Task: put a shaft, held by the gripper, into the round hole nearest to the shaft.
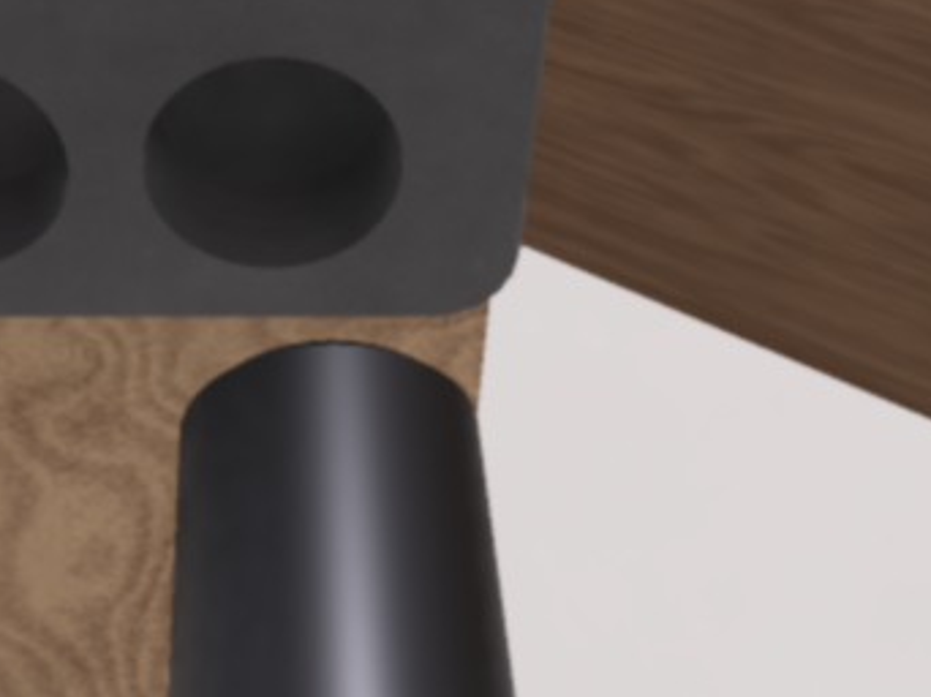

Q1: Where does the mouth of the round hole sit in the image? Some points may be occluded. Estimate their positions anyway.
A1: (272, 167)
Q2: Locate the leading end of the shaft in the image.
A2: (327, 414)
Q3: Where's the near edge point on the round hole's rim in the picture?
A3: (267, 57)
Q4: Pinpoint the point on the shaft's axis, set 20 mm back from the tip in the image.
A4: (338, 655)
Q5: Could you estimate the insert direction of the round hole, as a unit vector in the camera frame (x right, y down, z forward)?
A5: [0.00, -0.53, 0.85]
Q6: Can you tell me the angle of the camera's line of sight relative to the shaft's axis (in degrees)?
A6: 56 deg
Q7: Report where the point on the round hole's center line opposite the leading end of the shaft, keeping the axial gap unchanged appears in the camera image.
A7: (274, 356)
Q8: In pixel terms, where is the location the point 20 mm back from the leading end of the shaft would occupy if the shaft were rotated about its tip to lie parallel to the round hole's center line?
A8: (339, 627)
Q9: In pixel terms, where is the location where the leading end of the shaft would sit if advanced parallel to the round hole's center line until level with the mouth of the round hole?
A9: (317, 221)
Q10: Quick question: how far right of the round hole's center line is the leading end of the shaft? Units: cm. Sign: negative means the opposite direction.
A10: 0.4
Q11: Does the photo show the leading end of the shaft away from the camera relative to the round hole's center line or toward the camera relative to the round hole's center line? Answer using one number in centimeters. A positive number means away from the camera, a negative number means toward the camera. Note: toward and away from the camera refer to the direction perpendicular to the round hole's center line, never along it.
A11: 0.7
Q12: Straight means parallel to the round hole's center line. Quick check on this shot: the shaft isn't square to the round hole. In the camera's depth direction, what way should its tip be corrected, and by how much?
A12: Away from the camera, 10°
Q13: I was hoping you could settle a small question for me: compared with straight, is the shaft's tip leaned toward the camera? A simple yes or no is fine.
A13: Yes
